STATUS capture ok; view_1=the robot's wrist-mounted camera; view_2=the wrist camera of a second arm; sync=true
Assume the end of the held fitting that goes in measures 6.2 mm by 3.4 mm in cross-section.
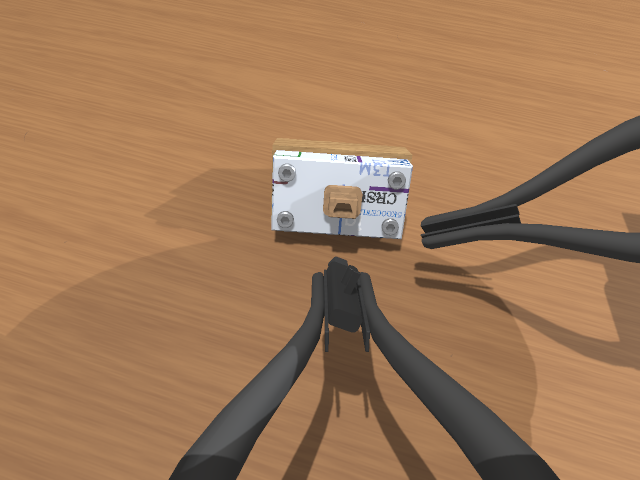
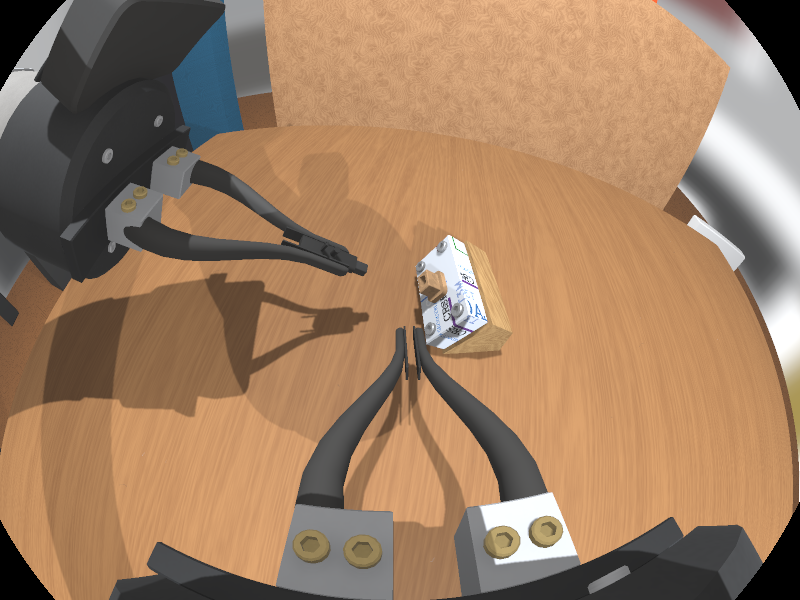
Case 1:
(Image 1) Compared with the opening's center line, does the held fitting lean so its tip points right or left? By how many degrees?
left, 1 deg
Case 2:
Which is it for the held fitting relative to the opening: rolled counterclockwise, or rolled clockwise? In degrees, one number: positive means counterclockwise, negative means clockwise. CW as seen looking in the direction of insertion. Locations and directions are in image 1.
-18
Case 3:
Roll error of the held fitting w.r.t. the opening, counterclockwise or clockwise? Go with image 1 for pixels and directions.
clockwise
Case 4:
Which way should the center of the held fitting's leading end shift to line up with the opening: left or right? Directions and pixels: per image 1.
right
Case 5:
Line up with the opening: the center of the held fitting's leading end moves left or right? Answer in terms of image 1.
right
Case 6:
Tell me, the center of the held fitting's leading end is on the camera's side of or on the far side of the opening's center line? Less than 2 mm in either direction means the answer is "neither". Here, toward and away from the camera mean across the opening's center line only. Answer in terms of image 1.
far side
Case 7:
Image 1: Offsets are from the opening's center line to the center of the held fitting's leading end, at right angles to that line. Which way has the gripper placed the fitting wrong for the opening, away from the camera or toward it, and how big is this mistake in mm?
Away from the camera, 8 mm.
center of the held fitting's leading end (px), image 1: (339, 262)
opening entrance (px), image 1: (343, 208)
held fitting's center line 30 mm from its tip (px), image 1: (344, 314)
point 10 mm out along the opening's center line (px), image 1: (344, 218)
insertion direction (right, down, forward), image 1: [0.02, -0.39, 0.92]
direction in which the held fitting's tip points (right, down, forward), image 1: [0.00, -0.37, 0.93]
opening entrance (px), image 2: (422, 281)
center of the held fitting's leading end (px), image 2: (365, 269)
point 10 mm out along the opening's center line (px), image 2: (406, 273)
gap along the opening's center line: 27 mm
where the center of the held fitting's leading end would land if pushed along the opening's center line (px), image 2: (411, 288)
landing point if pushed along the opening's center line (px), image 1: (337, 230)
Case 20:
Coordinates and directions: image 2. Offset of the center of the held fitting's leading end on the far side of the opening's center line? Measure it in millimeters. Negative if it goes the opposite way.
7
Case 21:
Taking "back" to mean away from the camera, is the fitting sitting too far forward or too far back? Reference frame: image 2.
too far back
